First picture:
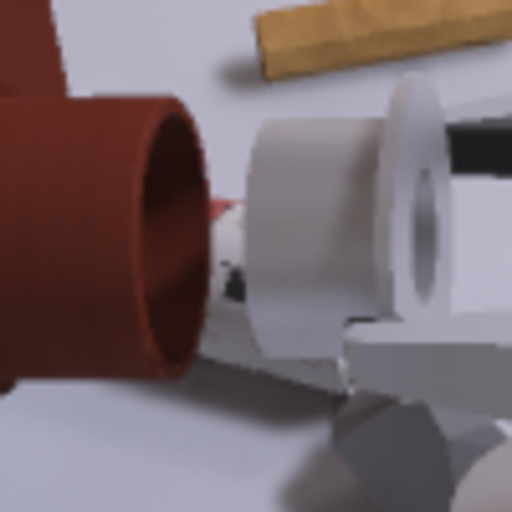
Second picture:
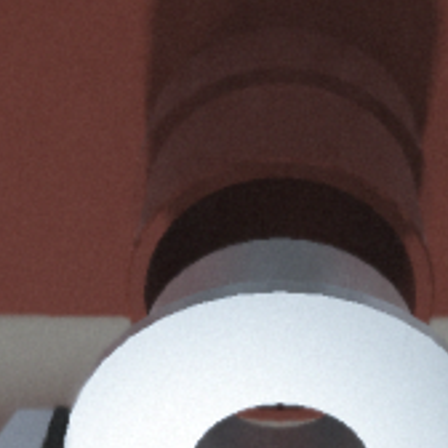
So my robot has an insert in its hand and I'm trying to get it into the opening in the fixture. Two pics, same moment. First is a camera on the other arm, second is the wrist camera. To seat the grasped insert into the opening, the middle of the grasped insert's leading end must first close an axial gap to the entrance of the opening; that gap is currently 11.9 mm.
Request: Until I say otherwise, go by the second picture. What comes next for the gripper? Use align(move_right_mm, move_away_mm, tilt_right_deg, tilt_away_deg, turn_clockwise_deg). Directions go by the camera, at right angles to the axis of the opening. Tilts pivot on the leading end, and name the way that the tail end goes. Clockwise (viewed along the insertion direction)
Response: align(0.0, -0.1, 0, 0, 0)
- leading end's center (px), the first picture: [272, 237]
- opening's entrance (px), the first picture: [175, 238]
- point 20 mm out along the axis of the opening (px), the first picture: [340, 238]
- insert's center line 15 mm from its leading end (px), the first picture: [396, 238]
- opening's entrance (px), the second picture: [280, 300]
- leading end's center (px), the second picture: [279, 362]
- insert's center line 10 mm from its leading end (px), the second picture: [279, 421]
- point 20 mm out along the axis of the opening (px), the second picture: [279, 409]
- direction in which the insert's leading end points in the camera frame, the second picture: [0.00, -0.42, 0.91]
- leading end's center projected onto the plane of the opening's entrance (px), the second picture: [280, 301]
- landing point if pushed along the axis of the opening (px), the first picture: [175, 238]
